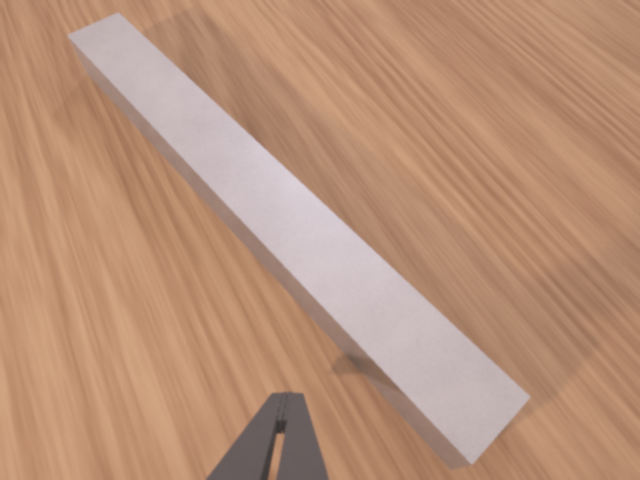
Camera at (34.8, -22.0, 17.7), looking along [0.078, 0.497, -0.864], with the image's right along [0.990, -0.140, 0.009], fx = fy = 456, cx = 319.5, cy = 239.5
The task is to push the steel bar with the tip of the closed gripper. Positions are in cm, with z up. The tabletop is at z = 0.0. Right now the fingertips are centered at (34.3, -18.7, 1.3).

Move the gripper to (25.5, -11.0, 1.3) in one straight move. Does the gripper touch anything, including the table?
No
